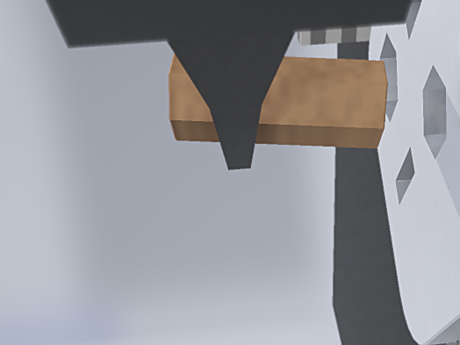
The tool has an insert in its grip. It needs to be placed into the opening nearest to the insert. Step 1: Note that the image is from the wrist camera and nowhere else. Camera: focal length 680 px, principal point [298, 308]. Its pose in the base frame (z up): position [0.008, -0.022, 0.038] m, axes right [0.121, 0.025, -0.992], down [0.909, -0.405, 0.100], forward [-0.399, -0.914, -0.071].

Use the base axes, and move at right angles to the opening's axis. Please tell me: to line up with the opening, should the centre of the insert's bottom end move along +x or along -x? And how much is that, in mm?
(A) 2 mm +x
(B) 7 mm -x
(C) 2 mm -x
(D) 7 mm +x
A
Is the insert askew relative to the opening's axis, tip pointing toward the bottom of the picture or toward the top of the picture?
Down
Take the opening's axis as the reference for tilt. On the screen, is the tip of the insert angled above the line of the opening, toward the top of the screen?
No
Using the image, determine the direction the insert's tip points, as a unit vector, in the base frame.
[0.13, -0.02, -0.99]
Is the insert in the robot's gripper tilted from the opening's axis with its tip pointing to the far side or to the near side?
Near side
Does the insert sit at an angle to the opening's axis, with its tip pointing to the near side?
Yes
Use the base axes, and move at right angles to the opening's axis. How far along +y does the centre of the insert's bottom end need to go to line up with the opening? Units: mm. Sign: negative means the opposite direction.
0
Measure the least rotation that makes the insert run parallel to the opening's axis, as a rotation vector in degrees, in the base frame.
[1, 8, 0]
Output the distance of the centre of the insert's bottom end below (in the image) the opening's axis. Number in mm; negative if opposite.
-2
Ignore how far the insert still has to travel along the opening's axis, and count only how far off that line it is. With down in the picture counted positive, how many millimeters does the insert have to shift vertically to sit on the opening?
2 mm
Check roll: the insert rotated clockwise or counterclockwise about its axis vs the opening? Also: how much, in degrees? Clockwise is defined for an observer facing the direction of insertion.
1 degree clockwise
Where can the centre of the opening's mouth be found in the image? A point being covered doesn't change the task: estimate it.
[434, 113]
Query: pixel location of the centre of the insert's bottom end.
[381, 105]
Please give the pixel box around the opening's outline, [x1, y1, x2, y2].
[422, 67, 446, 157]
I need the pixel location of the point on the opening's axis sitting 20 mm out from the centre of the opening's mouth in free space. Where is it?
[324, 122]
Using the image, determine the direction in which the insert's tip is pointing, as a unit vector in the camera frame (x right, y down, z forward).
[1.00, 0.03, 0.04]
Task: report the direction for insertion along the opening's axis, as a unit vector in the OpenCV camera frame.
[0.99, -0.10, 0.07]
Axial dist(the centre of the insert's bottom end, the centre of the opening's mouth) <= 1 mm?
No
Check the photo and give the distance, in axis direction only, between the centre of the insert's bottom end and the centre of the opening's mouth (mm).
9
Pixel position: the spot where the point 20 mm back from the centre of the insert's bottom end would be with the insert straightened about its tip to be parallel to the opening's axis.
[270, 114]
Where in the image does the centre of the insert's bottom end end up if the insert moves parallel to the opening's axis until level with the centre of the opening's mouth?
[431, 101]
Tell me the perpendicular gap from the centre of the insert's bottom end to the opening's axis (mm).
2
